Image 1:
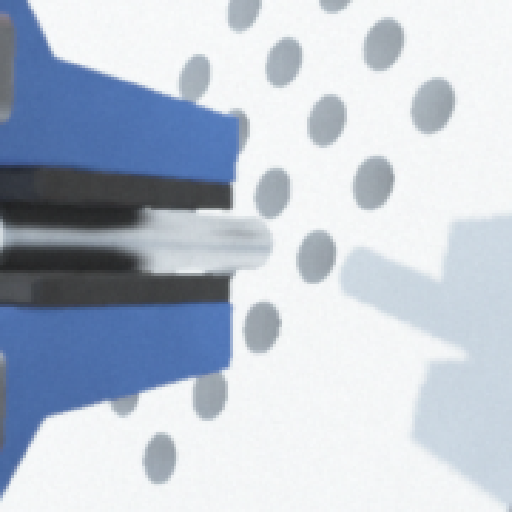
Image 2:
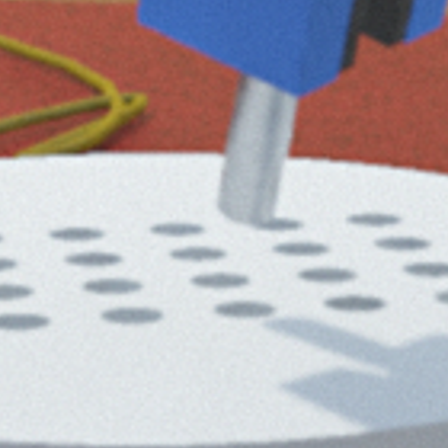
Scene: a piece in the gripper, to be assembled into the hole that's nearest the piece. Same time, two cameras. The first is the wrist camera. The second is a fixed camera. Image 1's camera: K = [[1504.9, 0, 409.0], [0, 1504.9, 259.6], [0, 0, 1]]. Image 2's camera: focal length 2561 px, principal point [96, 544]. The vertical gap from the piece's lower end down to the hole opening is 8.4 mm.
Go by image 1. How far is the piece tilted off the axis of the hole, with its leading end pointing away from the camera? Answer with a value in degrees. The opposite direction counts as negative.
18

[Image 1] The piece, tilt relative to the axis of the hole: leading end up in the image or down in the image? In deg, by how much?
up, 6°

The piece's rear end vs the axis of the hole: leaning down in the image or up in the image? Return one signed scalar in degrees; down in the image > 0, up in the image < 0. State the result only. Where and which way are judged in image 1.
6

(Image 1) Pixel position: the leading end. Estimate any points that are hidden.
[253, 243]

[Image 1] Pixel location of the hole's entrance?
[315, 256]

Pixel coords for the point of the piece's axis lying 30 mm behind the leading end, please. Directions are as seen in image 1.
[51, 237]

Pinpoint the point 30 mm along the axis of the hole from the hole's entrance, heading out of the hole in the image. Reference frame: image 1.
[66, 201]

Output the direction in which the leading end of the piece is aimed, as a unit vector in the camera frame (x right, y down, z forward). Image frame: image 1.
[0.42, 0.01, 0.91]

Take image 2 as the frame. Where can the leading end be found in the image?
[244, 213]

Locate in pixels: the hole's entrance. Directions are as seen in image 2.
[244, 309]

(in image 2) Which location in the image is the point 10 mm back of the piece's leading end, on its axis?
[264, 107]

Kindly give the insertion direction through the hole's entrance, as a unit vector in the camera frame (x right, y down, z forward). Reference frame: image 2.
[0.01, 0.94, 0.35]

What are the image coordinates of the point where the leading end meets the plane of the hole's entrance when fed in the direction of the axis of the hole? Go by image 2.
[243, 309]

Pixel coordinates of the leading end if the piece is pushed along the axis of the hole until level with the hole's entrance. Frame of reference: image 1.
[314, 257]
